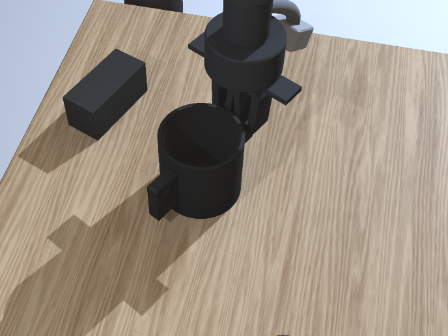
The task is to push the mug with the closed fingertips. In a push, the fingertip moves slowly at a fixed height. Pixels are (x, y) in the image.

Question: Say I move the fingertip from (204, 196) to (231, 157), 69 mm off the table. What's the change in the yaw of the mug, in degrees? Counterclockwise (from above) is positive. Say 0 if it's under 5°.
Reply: 34

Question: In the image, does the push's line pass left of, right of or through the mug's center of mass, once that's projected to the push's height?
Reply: Right of it

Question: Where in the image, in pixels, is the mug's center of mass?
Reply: (197, 169)

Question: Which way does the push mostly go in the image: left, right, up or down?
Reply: up
